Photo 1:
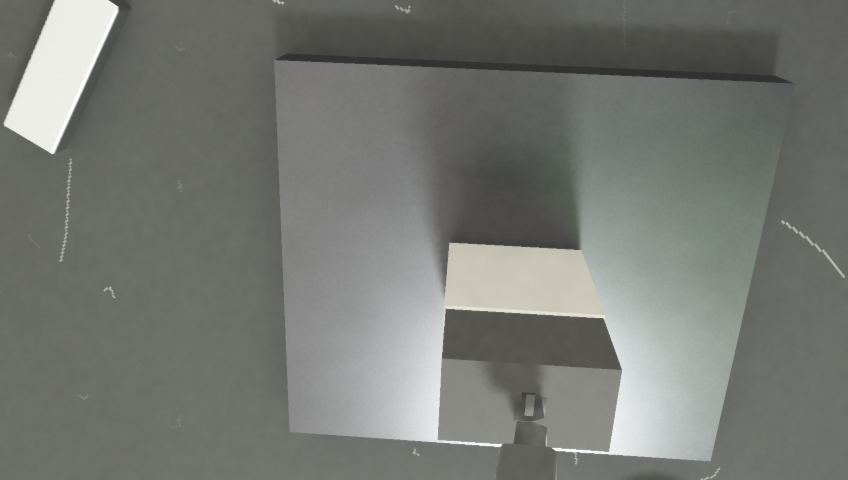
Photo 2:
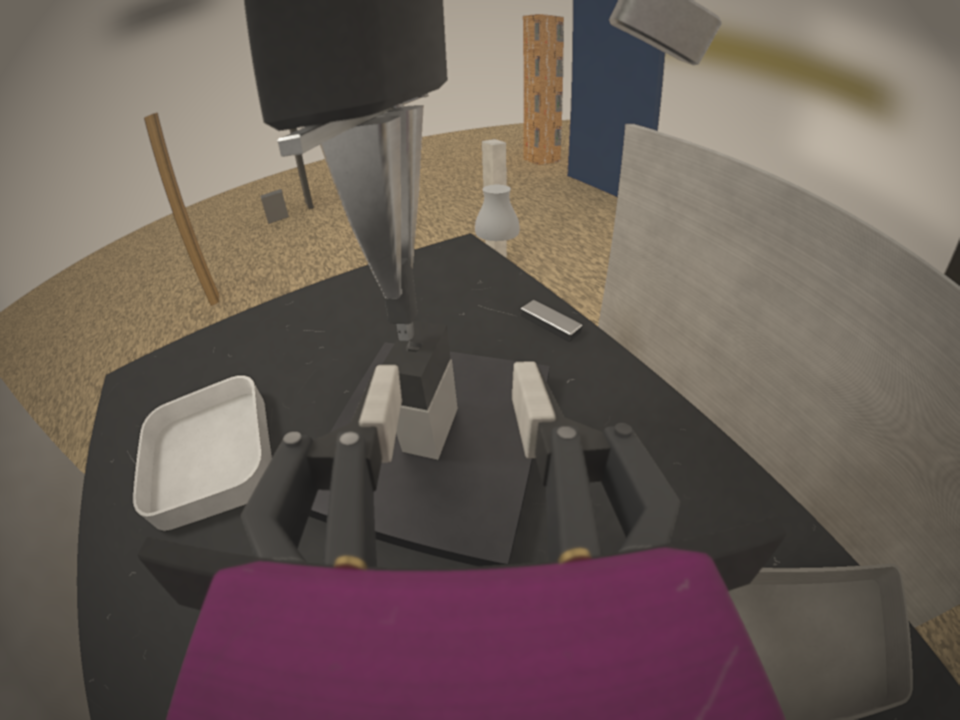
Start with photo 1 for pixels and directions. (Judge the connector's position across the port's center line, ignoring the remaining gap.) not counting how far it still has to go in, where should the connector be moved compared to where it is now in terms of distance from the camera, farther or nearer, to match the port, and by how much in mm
nearer, 3.4 mm

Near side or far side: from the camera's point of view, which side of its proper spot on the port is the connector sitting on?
Far side

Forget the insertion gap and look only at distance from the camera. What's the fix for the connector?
Move it toward the camera.

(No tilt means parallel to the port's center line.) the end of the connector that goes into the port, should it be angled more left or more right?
left

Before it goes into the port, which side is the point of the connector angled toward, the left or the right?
It's angled toward the right.

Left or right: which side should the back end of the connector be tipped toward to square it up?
Right

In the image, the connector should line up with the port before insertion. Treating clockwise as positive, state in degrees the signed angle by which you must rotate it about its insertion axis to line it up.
+5°

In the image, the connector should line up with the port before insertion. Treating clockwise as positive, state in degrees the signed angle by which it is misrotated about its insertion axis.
-5°
